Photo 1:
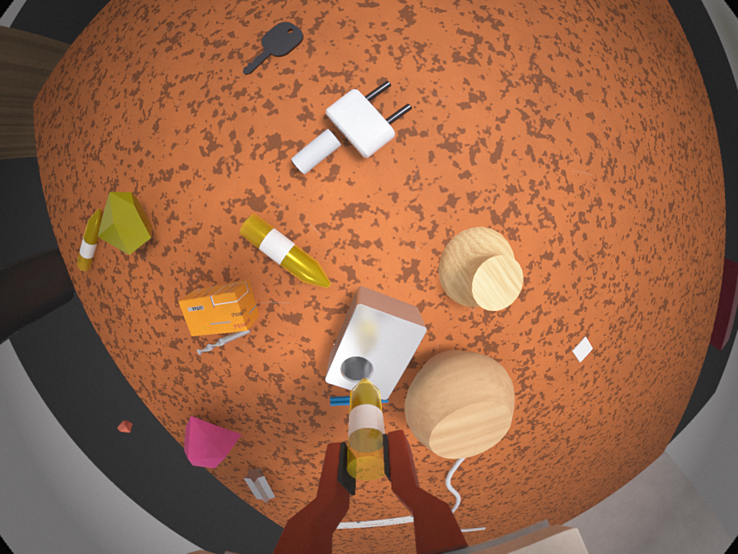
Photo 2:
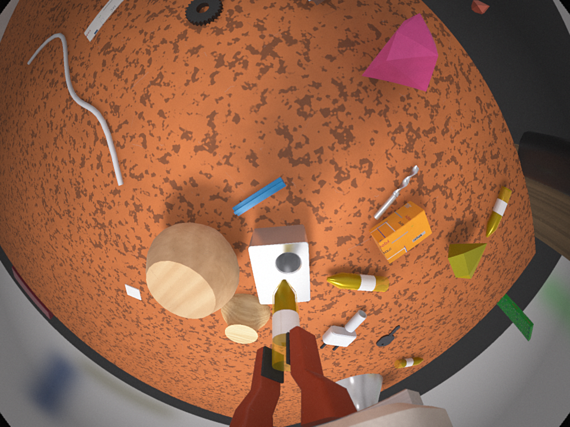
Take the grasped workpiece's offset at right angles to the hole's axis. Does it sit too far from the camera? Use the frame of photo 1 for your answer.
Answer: No.

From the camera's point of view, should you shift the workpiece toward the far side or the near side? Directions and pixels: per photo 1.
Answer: The far side

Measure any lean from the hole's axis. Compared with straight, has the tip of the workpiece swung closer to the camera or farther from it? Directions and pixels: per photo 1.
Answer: farther

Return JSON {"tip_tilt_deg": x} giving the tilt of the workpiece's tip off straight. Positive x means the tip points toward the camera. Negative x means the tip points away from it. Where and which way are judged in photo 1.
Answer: {"tip_tilt_deg": -6}

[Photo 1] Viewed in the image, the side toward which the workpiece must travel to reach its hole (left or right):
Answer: Left

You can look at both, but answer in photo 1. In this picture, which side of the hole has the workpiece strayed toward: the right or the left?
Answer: It has strayed toward the right.

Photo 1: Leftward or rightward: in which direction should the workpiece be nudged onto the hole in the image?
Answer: Leftward
